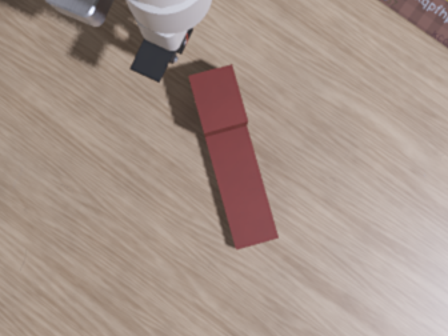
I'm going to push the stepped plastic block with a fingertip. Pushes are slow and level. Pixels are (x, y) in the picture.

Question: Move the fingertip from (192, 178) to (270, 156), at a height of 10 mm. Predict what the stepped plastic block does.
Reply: It slides, and turns counterclockwise by about 50° (seen from above).
